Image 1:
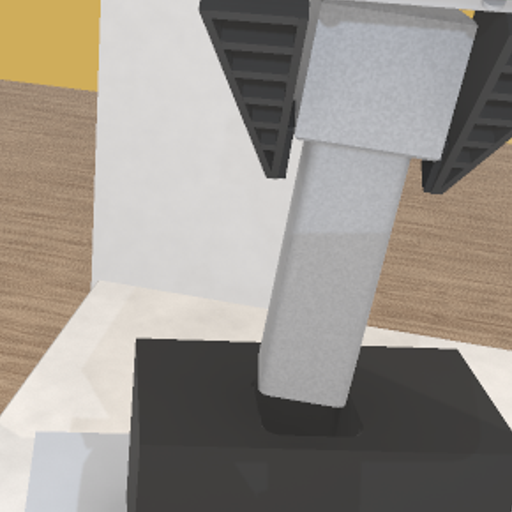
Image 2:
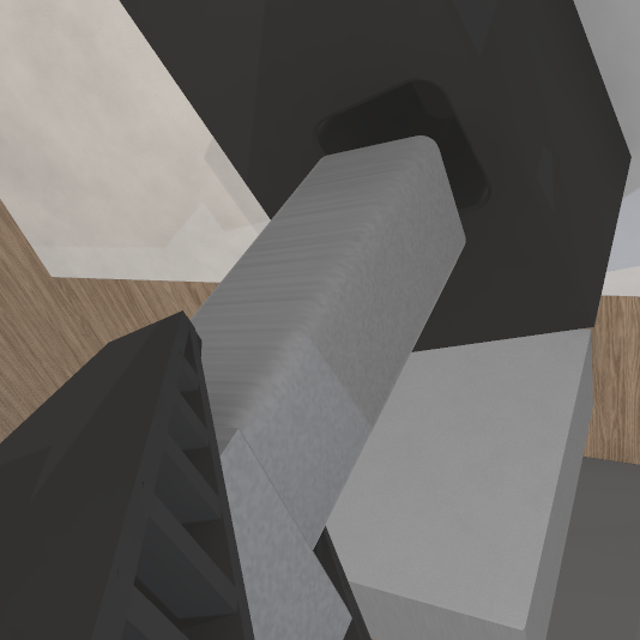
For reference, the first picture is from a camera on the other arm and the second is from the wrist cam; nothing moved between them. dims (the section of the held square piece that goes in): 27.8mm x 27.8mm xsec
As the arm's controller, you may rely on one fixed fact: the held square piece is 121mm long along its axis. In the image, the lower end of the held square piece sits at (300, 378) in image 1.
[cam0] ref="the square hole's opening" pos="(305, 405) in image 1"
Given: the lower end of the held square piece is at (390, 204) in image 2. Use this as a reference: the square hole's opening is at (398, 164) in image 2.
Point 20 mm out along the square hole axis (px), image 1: (313, 353)
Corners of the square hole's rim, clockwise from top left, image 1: (251, 378), (341, 380), (364, 435), (265, 432)
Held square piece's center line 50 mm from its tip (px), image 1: (333, 238)
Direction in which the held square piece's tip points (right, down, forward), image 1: [-0.13, 0.89, 0.43]
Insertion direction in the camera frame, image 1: [-0.06, 0.90, 0.44]
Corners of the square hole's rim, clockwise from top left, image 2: (307, 129), (431, 74), (494, 201), (372, 236)
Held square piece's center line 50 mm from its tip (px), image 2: (292, 356)
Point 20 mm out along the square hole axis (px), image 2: (369, 218)
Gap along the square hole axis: 0.0108 m
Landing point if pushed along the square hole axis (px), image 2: (405, 176)
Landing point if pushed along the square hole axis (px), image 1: (296, 405)

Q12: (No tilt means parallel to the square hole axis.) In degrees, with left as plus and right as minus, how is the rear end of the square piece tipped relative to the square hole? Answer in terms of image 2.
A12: +3°

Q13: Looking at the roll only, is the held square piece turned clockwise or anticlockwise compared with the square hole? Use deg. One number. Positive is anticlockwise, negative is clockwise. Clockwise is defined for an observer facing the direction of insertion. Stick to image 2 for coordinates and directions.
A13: -9

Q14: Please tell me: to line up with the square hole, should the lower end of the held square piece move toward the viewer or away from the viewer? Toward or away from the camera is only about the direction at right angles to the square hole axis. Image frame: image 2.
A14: Toward

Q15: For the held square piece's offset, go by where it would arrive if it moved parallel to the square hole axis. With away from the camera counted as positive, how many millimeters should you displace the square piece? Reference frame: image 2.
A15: -1.8 mm

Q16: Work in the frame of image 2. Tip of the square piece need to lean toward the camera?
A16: Yes

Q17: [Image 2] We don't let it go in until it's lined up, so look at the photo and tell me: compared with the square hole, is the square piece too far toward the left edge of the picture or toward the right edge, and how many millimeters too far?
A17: Toward the right edge, 2.5 mm

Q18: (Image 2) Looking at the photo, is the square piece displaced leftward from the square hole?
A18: No
